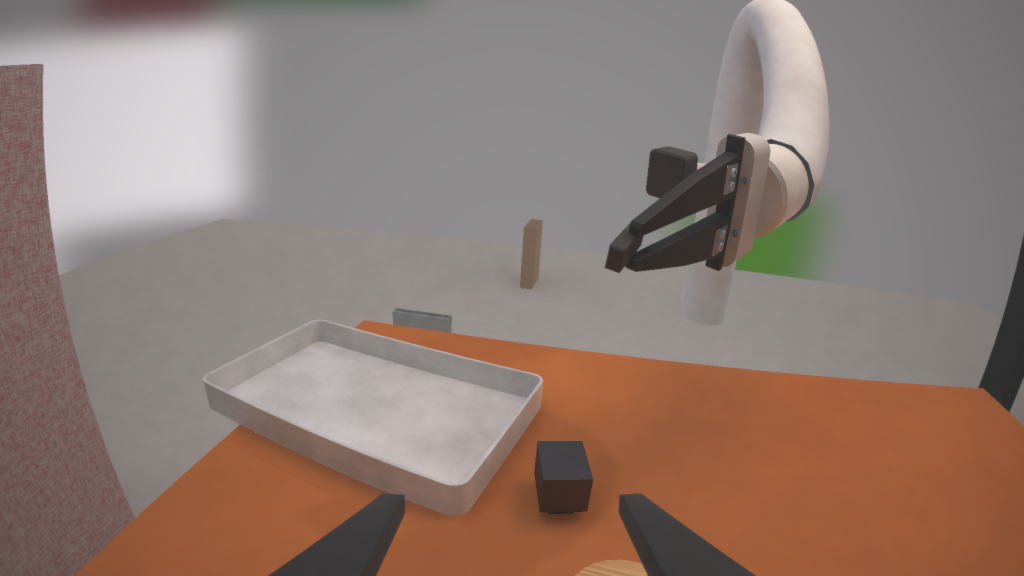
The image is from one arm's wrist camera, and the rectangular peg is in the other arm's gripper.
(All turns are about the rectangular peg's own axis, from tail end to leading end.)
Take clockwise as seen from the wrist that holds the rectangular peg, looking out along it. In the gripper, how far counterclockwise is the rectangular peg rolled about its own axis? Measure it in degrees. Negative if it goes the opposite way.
6

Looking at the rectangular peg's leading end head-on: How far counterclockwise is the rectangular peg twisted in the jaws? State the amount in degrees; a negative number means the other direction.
-6

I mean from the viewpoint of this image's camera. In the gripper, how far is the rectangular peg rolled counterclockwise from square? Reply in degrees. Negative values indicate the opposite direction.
-6
